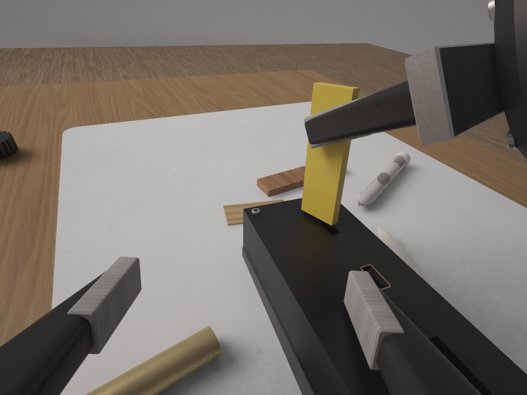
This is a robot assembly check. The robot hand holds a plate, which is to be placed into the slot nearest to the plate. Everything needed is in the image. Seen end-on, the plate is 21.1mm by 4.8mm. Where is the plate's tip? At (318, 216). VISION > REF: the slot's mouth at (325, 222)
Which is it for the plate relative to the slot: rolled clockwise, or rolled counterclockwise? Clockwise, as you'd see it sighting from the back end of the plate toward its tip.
counterclockwise
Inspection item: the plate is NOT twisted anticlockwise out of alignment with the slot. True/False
False
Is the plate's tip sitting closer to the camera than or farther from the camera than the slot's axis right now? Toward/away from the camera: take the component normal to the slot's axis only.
farther
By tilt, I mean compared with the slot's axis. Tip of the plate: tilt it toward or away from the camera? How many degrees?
Away, 4°
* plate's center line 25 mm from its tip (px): (324, 173)
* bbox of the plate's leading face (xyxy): [301, 207, 337, 226]
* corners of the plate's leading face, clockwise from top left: (301, 209), (306, 207), (337, 222), (331, 226)
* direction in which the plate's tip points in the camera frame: [-0.02, 0.88, 0.47]
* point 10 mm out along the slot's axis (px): (327, 206)
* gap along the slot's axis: 2.0 mm
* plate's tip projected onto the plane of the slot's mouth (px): (318, 219)
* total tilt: 5°
